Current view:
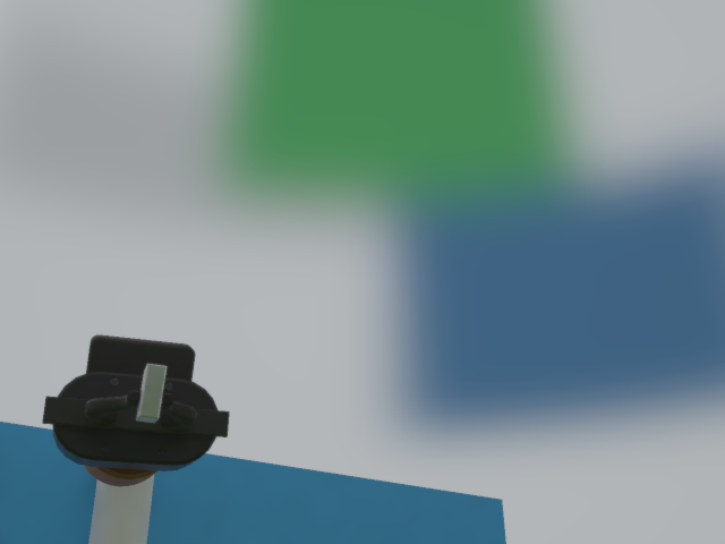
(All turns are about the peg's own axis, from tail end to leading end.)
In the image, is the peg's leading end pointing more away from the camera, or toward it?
toward
